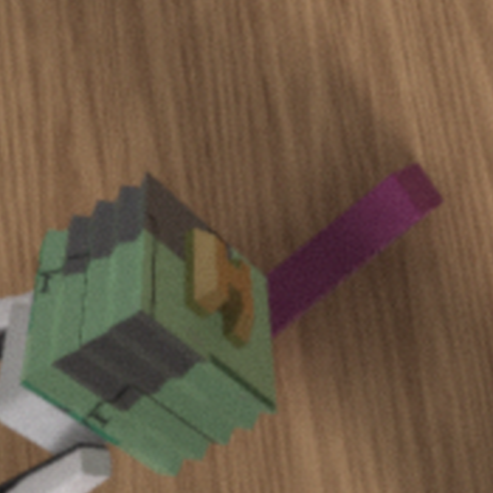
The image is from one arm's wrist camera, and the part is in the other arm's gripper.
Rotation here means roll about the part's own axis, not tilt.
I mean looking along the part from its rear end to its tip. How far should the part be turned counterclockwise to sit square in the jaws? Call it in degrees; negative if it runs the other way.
-19
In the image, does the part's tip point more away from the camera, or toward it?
toward
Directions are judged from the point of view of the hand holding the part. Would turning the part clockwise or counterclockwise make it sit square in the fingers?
clockwise
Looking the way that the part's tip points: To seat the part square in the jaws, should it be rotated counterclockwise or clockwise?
clockwise
